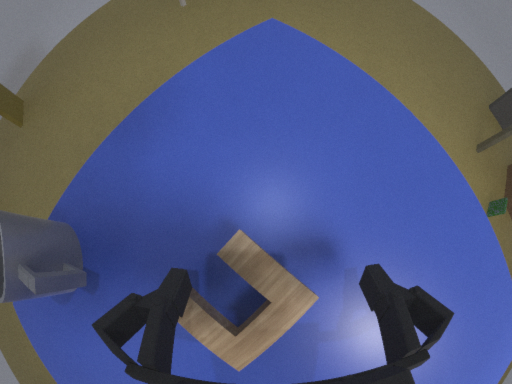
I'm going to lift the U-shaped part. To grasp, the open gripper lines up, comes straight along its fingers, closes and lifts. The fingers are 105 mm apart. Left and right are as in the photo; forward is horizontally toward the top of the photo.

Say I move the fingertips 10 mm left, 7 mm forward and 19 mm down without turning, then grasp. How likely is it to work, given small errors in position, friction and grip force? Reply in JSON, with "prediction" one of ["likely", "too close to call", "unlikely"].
{"prediction": "likely"}

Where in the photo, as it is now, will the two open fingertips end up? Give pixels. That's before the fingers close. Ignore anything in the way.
[185, 262] and [337, 261]
